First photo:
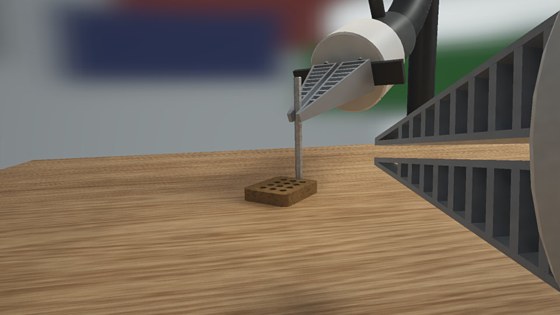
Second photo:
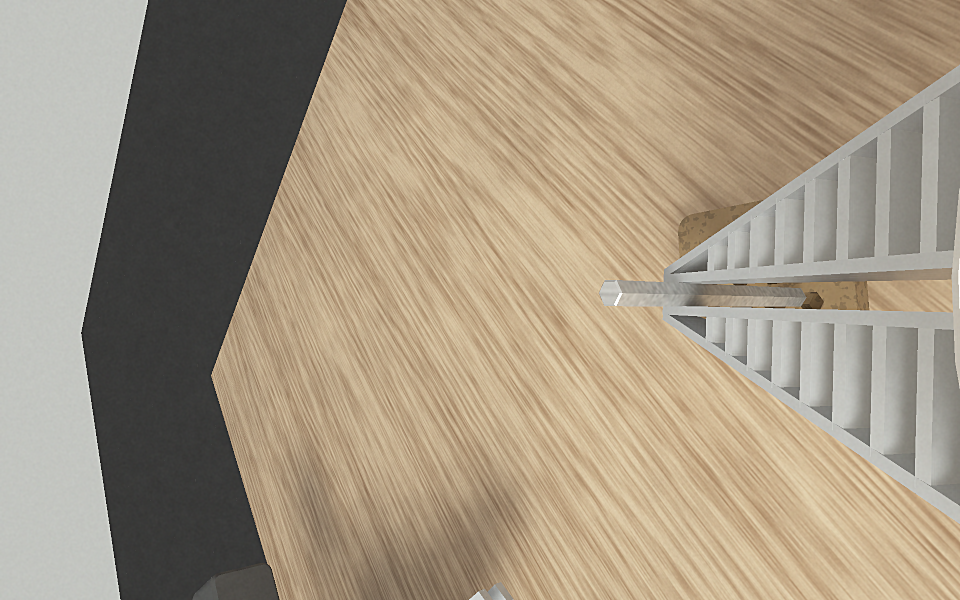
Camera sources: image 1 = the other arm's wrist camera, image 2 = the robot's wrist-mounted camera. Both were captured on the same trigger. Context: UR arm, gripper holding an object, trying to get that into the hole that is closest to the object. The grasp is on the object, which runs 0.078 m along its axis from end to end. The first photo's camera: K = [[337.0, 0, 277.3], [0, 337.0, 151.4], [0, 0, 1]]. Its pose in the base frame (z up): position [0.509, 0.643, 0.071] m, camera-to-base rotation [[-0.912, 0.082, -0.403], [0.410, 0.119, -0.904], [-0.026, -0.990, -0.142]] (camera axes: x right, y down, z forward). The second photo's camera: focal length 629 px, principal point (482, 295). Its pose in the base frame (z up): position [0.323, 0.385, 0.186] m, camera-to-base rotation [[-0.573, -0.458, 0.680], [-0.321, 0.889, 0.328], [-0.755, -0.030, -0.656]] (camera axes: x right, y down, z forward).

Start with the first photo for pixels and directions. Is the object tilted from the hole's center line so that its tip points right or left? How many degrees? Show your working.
Tip at (299, 178)
50 mm back along its center line: (297, 114)
If it were straight, that would be at (297, 114)
The difference has a component of 0.0 px right
At about 1.32 px/mm, that's 0.0 / 1.32 = 0.0 mm
Its rear end leans asin(0.0 / 50) = 0° that way
So: 0°
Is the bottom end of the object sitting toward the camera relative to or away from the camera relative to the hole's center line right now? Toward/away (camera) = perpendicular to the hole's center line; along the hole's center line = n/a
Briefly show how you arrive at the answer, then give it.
The first photo: tip at (299, 178), hole at (302, 182)
The second photo: tip at (796, 297), hole at (811, 302)
Let g be the gap along the axis, d the offset away from the first photo's camera, and s the offset to the right in the first photo
s ≈ -2.7 mm
In the first photo it looks 2.5 mm out along the axis: 0.97 g + 0.23 d = 2.5
In the second photo it looks 3.7 mm out along the axis: 0.37 g - 0.74 d - 0.57 s = 3.7
Solving: g = 2.9 mm, d = -1.5 mm
So: toward
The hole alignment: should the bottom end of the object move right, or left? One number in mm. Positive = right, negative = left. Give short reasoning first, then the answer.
Tip at (299, 178), hole at (302, 182)
Gap along the axis ≈ 2.9 mm
Pushed straight in, it lands at (299, 182)
Its miss has a component of 3.4 px left
Scale that way ≈ 1.28 px/mm
Offset = 3.4 / 1.28 = 2.7 mm
So: 2.7
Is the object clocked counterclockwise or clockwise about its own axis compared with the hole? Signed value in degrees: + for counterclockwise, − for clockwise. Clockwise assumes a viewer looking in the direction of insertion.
-5
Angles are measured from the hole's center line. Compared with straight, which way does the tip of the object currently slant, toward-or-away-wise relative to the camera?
Away from the camera
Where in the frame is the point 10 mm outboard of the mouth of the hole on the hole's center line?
(302, 169)
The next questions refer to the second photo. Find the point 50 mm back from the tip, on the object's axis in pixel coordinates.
(691, 294)
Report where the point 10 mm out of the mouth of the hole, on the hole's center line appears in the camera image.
(795, 301)
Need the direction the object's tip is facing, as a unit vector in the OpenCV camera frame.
[0.77, 0.01, 0.64]
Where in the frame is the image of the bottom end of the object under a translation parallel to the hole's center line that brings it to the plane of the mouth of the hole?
(800, 297)
